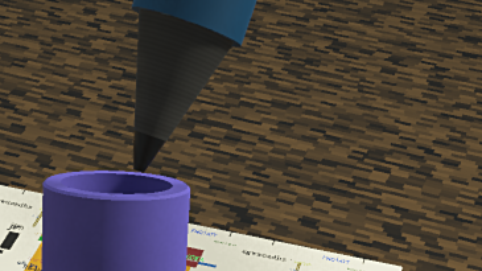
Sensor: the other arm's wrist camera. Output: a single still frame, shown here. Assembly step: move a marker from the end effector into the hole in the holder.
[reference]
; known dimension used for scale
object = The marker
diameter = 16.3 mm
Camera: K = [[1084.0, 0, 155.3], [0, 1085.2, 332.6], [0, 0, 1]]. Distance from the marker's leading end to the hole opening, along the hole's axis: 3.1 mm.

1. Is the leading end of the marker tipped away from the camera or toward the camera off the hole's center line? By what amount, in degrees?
7.7° toward
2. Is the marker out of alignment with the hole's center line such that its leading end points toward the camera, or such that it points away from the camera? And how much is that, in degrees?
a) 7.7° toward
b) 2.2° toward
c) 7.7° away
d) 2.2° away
a
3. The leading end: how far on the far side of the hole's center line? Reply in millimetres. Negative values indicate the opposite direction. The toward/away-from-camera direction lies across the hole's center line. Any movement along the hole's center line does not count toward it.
-6.7
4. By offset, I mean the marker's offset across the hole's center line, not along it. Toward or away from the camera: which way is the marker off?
Toward the camera
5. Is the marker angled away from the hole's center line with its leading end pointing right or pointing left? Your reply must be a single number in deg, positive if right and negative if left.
-16.4
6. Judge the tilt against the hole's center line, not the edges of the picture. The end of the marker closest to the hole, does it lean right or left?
It leans left.
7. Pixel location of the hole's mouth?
(116, 183)
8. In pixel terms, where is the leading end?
(138, 171)
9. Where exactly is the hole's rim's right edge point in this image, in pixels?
(172, 185)
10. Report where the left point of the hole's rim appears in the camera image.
(60, 180)
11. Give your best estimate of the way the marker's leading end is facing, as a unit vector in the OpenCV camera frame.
[-0.32, 0.93, 0.16]
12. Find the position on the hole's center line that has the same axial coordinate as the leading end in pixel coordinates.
(117, 162)
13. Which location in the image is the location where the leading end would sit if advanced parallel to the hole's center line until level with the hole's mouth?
(137, 192)
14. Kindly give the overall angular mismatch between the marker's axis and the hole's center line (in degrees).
18.0
